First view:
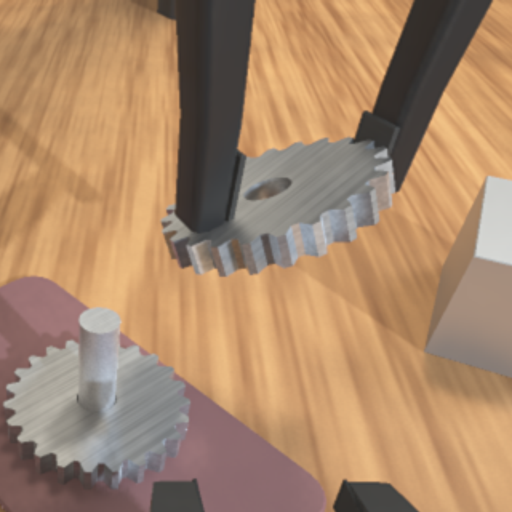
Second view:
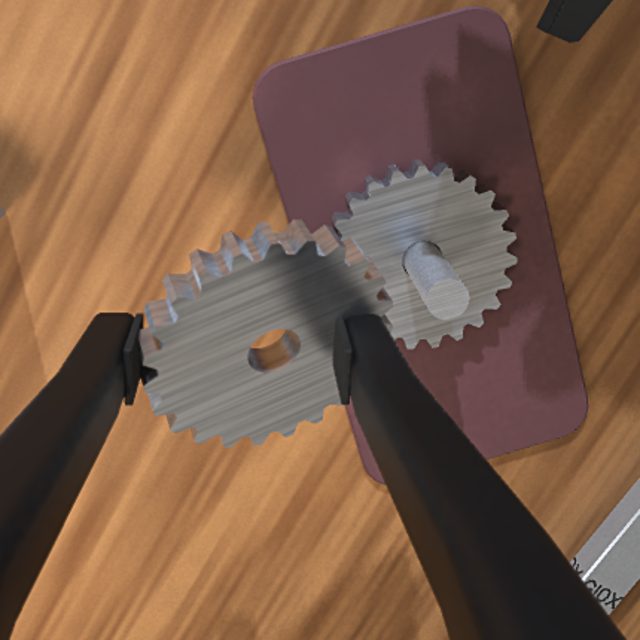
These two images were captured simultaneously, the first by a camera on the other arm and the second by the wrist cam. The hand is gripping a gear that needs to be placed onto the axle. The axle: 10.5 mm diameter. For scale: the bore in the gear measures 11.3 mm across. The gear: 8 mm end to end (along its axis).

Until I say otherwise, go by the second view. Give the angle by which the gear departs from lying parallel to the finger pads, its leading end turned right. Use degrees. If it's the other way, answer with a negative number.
-17
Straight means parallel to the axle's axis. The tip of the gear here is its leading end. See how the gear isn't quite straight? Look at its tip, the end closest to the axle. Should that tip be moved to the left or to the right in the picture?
Right
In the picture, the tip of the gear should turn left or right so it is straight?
right
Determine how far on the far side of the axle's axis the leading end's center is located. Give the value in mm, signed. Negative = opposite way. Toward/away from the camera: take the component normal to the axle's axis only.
-18
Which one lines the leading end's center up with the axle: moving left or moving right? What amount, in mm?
41 mm right
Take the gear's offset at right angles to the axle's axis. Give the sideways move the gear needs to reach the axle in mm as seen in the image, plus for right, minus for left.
+41 mm
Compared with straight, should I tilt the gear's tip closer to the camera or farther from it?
Farther from the camera.
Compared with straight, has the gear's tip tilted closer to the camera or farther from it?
Closer to the camera.
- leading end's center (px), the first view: (273, 217)
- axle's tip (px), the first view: (99, 320)
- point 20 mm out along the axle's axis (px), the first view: (102, 252)
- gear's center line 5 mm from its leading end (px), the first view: (269, 198)
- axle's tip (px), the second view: (447, 299)
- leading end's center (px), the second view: (262, 327)
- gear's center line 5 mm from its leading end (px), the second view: (270, 342)
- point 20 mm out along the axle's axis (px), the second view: (470, 334)
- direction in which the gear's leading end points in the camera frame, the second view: [-0.36, -0.50, 0.79]
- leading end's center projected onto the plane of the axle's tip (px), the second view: (261, 290)
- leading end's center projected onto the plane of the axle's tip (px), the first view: (256, 288)
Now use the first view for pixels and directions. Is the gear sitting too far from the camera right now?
Yes
